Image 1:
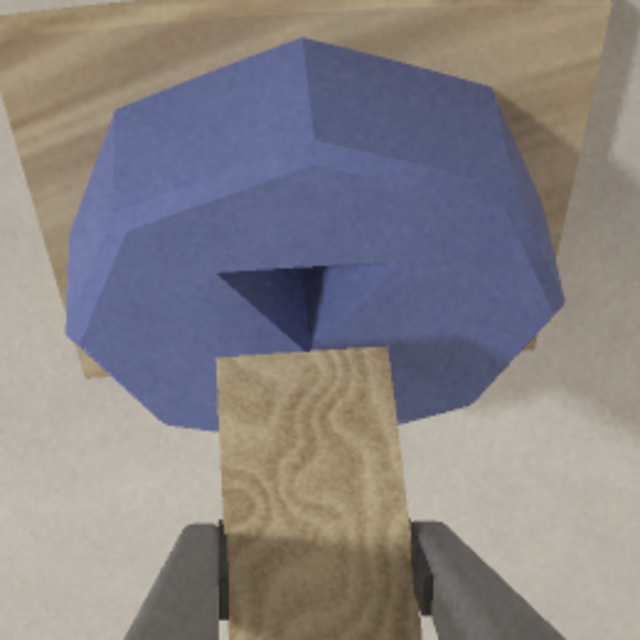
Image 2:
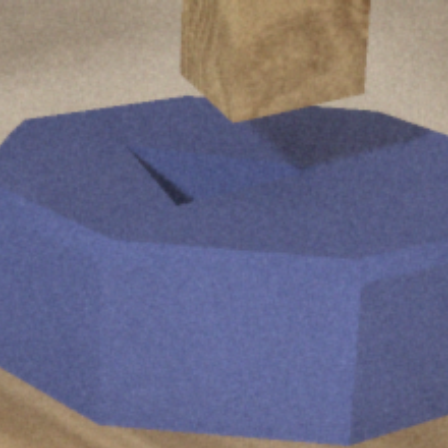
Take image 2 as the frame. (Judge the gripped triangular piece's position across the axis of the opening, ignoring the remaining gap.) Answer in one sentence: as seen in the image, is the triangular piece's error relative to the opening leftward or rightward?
Its error is rightward.
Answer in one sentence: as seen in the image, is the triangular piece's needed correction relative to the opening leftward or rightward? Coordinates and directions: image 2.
Its needed correction is leftward.
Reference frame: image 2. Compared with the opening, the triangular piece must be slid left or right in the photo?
Left
